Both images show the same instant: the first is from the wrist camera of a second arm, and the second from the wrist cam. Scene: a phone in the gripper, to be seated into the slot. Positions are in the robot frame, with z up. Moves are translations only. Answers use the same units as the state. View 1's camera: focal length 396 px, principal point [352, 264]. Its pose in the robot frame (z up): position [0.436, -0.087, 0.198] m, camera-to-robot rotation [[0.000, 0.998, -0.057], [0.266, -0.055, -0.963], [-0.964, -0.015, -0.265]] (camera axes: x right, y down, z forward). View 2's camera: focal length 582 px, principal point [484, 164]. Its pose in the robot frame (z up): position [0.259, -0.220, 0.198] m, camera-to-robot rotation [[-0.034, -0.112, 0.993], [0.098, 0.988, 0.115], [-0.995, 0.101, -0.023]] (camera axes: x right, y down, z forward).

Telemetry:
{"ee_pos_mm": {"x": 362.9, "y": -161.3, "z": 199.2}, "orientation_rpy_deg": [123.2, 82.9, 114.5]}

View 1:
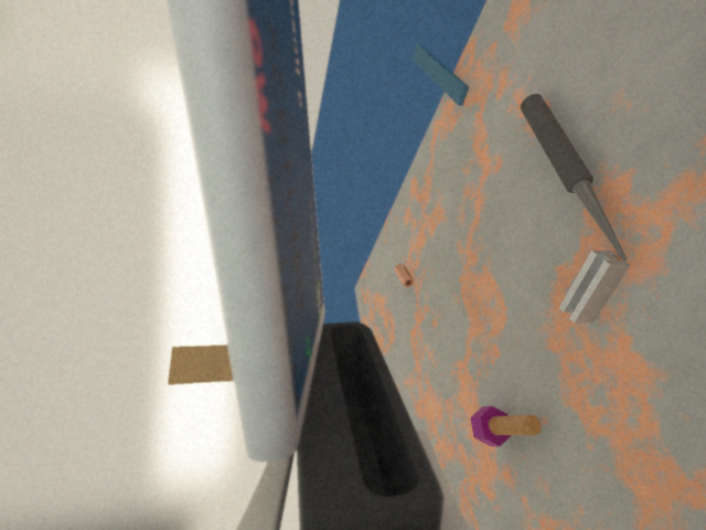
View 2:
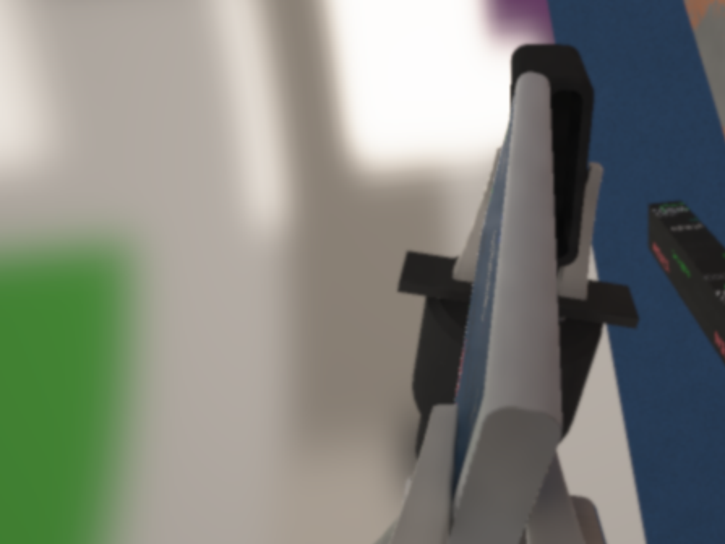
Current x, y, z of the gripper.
{"x": 362.9, "y": -161.3, "z": 199.2}

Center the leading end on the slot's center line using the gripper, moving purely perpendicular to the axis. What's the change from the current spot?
{"x": 1.9, "y": 8.9, "z": -16.1}
